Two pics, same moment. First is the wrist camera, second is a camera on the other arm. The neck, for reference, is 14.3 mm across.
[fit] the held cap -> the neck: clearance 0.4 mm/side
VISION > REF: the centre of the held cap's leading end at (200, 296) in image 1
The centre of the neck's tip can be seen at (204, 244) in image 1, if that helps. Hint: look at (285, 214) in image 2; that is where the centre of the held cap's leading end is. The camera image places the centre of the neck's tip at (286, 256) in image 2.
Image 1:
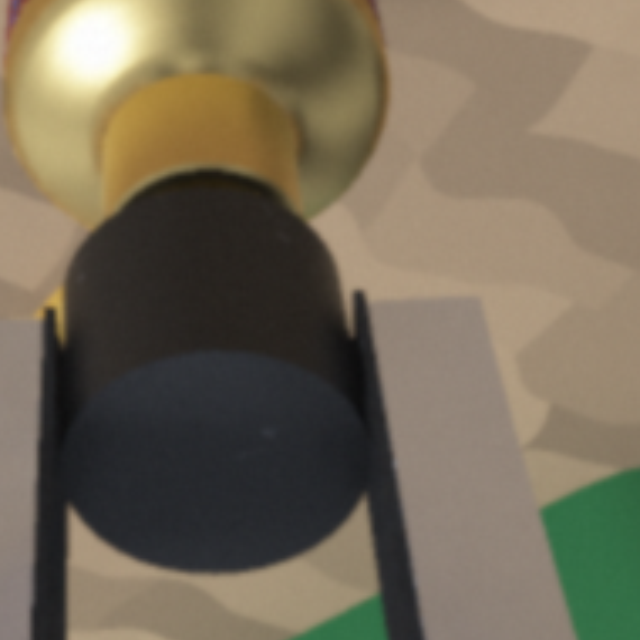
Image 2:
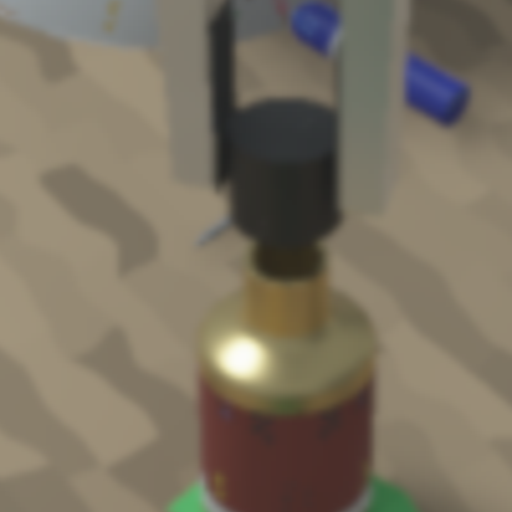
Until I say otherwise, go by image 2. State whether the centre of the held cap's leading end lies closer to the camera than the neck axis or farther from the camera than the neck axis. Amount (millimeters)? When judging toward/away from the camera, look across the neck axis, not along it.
Farther, 1.6 mm
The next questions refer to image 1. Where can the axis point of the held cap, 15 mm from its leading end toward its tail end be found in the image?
(213, 455)
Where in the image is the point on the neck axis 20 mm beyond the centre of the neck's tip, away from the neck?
(218, 451)
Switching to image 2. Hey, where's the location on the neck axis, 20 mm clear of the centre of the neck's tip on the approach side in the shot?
(285, 153)
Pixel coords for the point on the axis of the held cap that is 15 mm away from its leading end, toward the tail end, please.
(287, 134)
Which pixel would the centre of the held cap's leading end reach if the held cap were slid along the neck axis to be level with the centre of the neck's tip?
(286, 250)
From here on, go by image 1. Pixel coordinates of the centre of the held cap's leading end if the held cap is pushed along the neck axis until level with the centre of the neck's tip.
(196, 228)
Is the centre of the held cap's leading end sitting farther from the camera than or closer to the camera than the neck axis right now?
Closer
